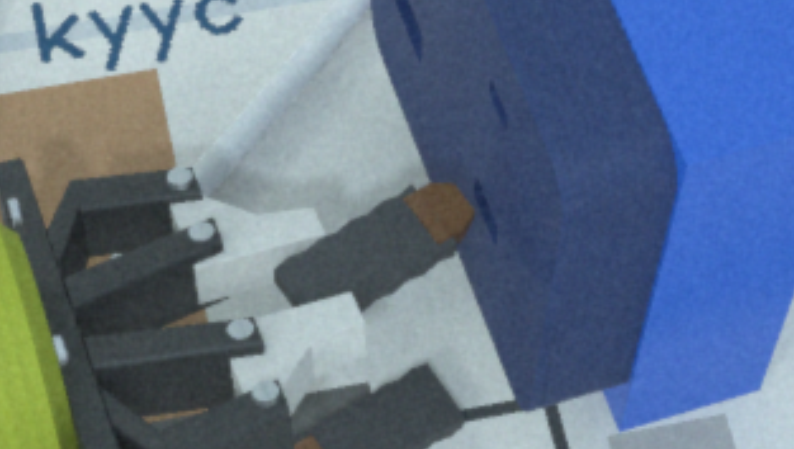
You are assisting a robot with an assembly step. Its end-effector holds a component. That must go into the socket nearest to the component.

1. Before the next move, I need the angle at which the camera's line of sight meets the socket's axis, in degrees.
78

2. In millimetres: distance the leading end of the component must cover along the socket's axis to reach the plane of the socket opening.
3.6 mm

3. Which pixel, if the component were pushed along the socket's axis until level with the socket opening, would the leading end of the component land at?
[482, 196]

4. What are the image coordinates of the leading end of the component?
[463, 201]

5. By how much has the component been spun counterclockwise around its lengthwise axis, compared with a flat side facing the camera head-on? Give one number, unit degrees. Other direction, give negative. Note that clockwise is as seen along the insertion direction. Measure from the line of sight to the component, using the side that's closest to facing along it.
19

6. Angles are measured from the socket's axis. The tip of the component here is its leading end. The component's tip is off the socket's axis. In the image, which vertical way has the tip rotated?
Up

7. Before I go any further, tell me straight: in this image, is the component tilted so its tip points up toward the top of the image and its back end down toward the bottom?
Yes

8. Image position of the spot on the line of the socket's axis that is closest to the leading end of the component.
[466, 216]

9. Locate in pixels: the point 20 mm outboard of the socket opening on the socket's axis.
[381, 240]

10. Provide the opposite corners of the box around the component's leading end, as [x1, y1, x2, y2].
[451, 182, 475, 221]

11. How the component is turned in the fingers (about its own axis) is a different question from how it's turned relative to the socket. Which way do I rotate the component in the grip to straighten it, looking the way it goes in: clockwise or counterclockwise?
counterclockwise

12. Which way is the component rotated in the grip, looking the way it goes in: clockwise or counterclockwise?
clockwise

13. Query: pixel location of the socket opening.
[485, 211]

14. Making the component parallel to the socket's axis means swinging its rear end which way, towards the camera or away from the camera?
Away

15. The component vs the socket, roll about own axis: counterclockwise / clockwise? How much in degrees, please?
4 deg clockwise

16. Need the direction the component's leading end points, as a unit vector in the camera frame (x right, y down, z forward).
[0.82, -0.49, 0.30]
